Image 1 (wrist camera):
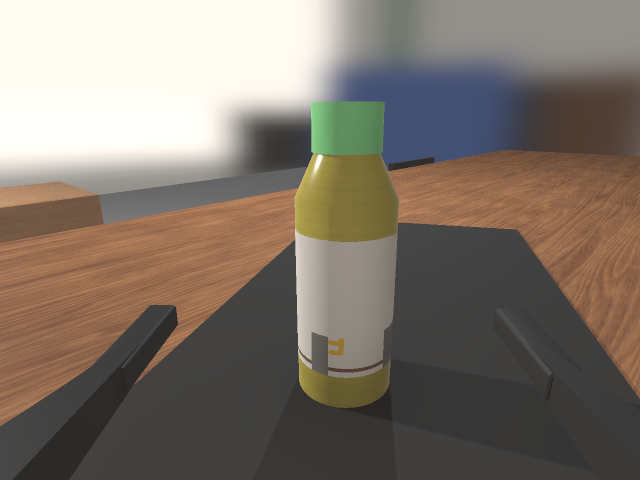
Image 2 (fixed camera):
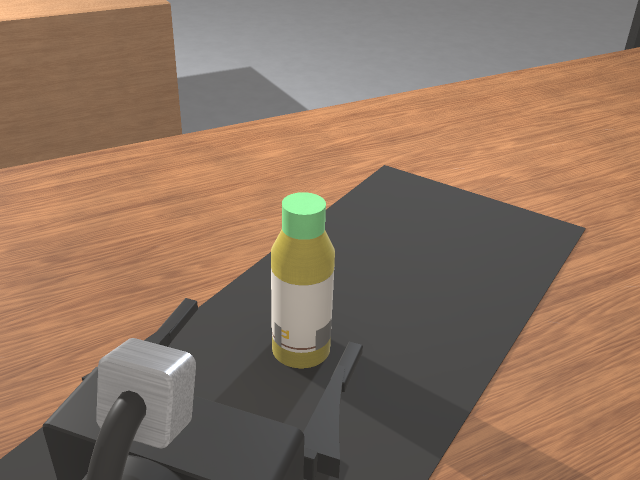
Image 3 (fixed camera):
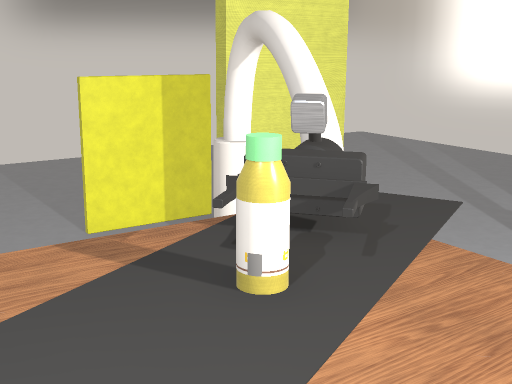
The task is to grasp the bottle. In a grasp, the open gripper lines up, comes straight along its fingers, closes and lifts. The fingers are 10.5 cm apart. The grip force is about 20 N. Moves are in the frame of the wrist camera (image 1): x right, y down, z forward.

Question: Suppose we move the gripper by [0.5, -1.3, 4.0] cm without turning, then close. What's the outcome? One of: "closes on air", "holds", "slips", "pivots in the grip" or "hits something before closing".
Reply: holds

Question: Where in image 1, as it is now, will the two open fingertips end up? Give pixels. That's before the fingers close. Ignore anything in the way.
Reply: [222, 268] and [464, 270]

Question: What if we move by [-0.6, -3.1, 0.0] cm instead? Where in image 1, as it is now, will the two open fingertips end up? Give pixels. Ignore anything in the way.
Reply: [160, 223] and [475, 224]

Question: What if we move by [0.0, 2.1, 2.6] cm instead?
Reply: [200, 355] and [464, 359]

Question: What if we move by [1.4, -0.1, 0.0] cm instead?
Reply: [217, 311] and [534, 314]

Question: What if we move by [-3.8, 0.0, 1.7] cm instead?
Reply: [94, 306] and [371, 309]

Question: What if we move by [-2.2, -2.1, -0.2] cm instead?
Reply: [110, 254] and [428, 256]

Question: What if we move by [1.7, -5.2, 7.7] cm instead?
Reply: [260, 189] and [461, 189]

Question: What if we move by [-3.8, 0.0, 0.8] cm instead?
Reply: [79, 311] and [375, 314]
